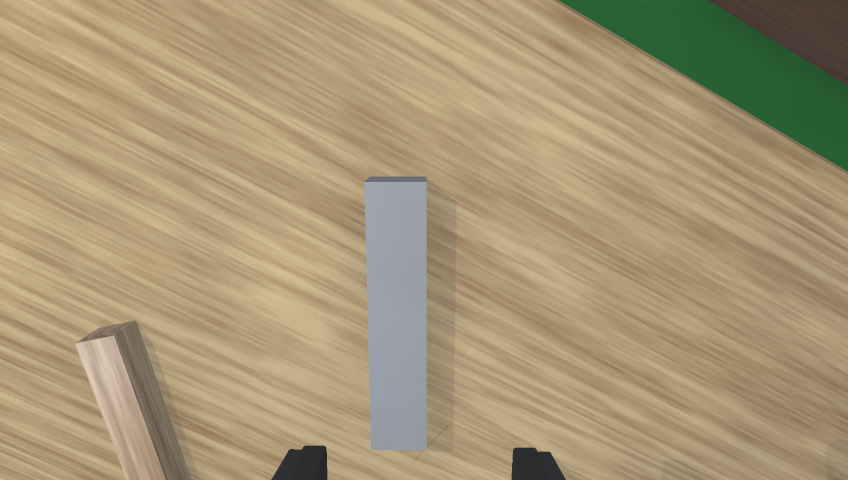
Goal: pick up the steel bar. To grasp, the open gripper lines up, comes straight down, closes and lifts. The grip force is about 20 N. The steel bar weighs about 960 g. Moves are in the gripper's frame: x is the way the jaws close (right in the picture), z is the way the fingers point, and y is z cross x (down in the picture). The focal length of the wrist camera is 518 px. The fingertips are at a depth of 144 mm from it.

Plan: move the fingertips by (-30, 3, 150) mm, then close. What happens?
A finger hits the steel bar on the way in.

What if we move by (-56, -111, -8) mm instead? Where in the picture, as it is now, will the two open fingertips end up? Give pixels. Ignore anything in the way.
(47, 51) and (283, 54)

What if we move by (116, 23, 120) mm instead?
(595, 364) and (694, 365)
